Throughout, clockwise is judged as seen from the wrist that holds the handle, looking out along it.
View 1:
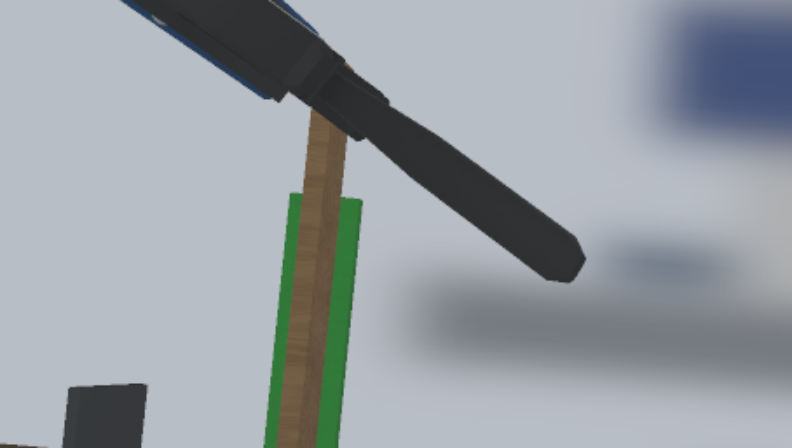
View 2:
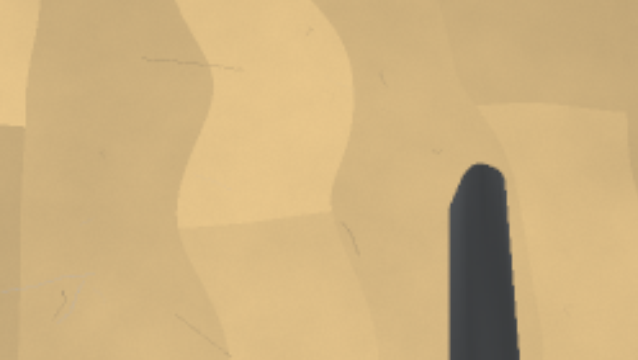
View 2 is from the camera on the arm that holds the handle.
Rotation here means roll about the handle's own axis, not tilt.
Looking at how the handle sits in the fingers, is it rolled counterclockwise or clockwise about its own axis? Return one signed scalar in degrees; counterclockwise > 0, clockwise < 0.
-20
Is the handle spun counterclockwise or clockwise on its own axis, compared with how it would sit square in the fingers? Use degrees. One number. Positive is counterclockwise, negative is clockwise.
-20
